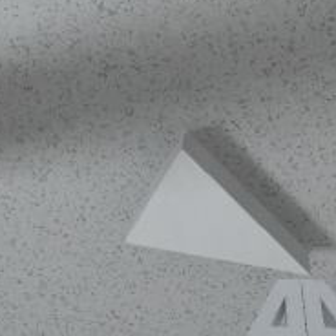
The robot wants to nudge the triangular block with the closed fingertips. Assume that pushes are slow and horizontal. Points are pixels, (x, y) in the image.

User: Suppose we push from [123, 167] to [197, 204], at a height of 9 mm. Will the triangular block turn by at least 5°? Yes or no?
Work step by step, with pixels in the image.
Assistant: In the image, it goes mostly right.
The center of mass is at [208, 211].
The push's line passes through the center of mass.
Pushing right, through the center of mass, slides it with almost no turn.
Answer: No
